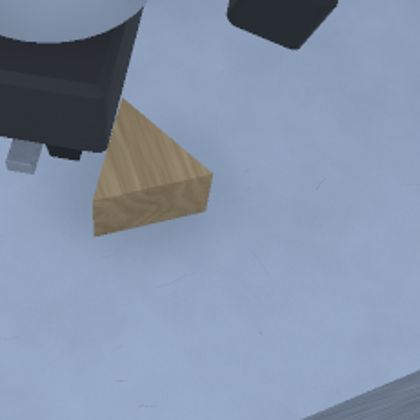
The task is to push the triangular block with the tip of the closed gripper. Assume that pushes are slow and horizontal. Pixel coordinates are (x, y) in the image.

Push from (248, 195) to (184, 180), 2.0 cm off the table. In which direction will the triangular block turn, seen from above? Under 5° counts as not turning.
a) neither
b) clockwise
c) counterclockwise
a
